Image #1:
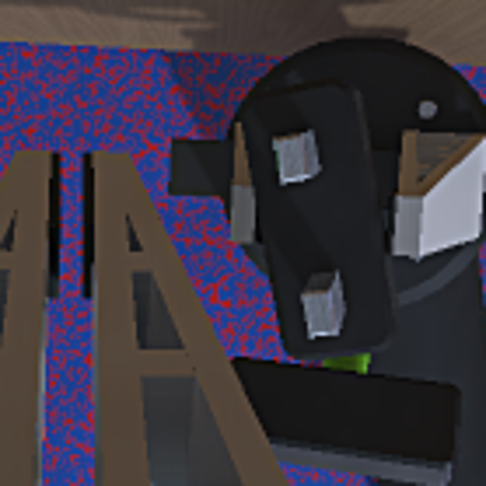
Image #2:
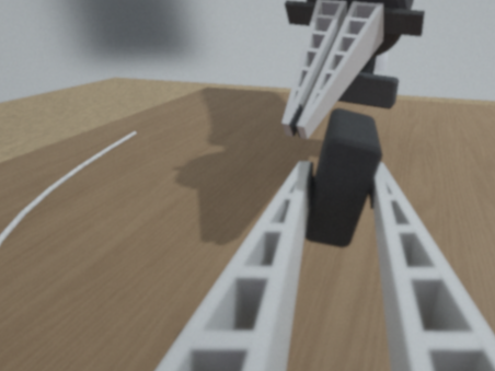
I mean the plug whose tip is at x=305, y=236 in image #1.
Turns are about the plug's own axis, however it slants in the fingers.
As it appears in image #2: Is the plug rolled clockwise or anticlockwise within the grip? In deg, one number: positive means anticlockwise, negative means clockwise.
-14
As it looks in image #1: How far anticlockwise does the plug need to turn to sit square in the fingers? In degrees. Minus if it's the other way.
-14
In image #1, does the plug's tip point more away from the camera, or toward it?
toward
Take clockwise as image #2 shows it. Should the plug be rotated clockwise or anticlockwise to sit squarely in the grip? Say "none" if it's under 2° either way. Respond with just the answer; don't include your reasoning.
anticlockwise
